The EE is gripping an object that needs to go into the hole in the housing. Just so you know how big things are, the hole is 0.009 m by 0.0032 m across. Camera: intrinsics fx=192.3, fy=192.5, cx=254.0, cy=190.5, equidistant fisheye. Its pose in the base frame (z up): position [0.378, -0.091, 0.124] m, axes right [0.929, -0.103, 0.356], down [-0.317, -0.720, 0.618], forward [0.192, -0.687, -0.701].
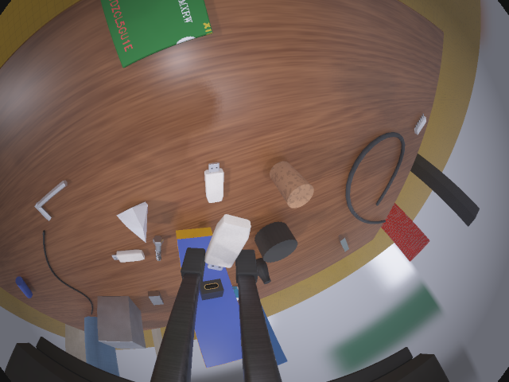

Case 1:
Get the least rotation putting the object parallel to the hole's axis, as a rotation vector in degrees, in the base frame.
[1, 0, 11]
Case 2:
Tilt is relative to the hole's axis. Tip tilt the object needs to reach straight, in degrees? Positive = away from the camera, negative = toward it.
+4°
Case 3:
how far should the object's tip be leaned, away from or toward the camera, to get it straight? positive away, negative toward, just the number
+4°
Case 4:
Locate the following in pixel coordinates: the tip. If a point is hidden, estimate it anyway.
(214, 267)
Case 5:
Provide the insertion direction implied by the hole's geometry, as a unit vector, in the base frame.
[-0.34, -0.94, 0.00]
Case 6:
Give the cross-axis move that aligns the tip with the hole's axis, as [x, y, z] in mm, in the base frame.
[0.1, 0.0, -2.5]
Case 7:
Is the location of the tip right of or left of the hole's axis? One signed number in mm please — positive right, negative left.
+0.8
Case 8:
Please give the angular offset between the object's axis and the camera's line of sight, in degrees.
36
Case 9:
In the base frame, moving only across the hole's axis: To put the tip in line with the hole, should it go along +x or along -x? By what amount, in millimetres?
0.1 mm +x
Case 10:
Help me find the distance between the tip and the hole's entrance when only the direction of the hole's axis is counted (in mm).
30.4
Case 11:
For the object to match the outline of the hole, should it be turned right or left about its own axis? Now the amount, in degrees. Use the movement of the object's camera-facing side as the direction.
17° right
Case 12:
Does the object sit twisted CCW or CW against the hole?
It sits twisted 17° CW.
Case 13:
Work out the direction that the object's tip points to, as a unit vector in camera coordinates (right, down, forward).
[-0.39, 0.79, 0.48]
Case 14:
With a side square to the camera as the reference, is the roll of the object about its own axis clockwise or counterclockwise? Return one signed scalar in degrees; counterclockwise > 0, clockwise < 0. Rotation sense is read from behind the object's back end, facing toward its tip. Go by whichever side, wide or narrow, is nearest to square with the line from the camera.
+19
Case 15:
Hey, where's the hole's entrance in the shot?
(211, 286)
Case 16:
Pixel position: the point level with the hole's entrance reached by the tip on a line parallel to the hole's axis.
(212, 289)
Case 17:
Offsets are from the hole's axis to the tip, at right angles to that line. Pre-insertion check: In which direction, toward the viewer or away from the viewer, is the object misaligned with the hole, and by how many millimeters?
Toward the viewer, 2.4 mm
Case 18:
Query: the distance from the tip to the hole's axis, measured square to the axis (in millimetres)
2.5
